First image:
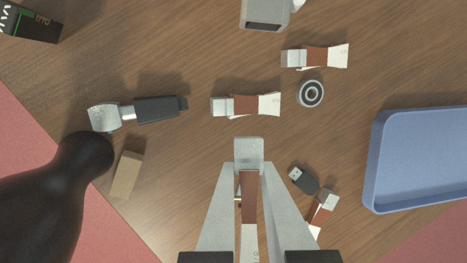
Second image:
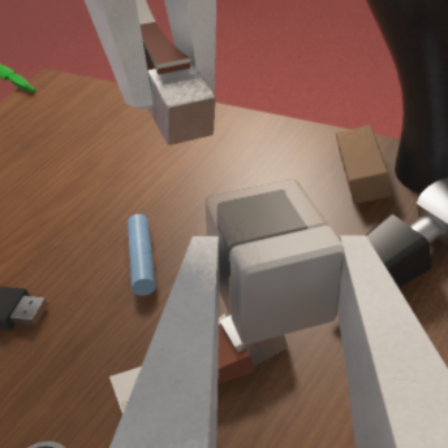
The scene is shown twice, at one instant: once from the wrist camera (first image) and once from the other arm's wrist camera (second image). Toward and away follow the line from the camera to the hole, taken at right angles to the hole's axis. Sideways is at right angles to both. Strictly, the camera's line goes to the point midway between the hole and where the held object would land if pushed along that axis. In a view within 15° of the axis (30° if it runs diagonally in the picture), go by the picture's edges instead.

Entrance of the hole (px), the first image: [262, 26]
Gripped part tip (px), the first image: [247, 137]
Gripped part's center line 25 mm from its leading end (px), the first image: [248, 184]
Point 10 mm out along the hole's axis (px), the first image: [259, 49]
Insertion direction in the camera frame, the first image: [0.09, -0.97, -0.21]
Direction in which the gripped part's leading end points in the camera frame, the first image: [-0.01, -1.00, -0.04]
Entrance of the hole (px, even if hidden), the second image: [251, 224]
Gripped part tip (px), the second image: [191, 121]
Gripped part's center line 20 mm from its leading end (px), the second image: [168, 83]
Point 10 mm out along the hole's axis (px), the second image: [237, 198]
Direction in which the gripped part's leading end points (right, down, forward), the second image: [0.40, 0.64, -0.65]
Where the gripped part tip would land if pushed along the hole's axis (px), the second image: [255, 236]
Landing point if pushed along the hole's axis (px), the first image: [259, 28]

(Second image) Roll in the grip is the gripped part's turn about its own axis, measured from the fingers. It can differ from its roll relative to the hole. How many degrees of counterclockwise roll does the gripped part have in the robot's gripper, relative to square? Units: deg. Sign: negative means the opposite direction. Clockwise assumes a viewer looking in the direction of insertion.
1

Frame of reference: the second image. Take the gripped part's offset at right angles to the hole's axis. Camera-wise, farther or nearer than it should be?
Farther

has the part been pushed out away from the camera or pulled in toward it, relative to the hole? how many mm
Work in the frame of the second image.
pushed out away from the camera, 3.9 mm

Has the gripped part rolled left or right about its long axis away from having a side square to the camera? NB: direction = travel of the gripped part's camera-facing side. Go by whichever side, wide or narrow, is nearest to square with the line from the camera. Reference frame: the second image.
Right

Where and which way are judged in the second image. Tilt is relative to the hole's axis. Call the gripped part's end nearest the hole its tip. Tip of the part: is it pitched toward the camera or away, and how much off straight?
Away, 11°

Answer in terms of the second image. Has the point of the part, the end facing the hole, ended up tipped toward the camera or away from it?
Away from it

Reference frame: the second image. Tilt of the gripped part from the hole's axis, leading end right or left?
Right

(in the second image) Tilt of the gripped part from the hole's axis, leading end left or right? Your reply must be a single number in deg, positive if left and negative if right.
-2

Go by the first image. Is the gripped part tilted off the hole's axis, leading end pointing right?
No
